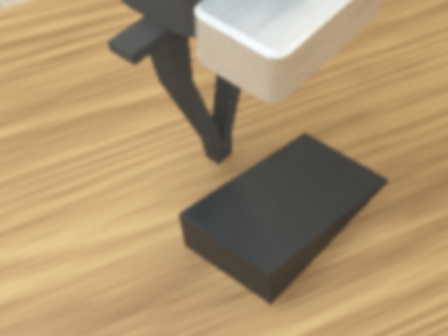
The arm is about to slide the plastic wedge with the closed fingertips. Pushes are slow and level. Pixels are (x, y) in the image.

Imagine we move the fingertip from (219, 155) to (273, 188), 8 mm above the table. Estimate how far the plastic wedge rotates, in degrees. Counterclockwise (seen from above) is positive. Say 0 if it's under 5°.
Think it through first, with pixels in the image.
In the image, it goes mostly right.
The center of mass is at (273, 218).
The push's line passes above the center of mass.
Pushing right, above the center of mass, turns it clockwise.
Answer: -10
